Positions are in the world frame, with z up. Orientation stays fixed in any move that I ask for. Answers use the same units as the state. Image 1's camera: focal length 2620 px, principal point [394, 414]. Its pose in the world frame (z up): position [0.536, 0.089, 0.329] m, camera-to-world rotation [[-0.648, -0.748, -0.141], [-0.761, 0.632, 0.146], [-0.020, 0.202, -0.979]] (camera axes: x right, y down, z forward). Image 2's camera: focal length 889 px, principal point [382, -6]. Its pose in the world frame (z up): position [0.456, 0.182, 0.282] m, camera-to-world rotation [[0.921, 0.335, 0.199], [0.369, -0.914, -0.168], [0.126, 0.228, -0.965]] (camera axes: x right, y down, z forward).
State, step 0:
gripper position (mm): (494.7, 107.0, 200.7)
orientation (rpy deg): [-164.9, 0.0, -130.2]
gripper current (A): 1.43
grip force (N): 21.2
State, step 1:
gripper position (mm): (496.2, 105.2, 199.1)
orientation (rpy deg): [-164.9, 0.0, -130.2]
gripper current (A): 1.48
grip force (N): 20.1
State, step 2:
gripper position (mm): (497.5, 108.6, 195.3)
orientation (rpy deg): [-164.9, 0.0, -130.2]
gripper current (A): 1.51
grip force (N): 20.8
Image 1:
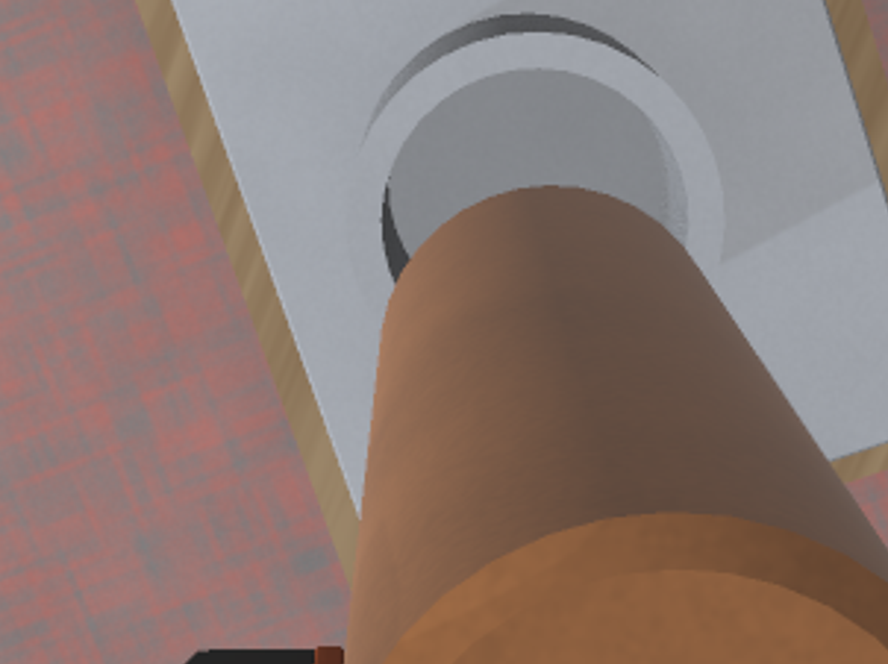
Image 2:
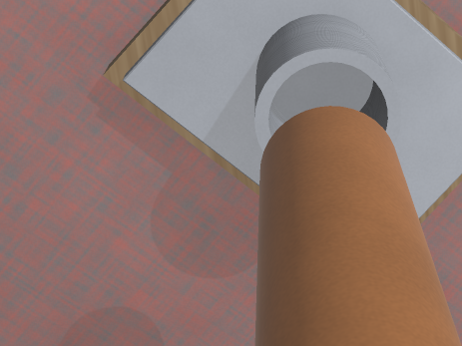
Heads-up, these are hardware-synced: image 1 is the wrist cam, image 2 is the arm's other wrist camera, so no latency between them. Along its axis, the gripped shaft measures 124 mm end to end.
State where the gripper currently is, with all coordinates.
(497.5, 108.6, 195.3)

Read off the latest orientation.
[-164.9, 0.0, -130.2]

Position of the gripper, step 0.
(494.7, 107.0, 200.7)

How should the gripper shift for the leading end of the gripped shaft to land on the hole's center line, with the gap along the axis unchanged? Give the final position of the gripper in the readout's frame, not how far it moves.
(502.1, 104.7, 195.3)
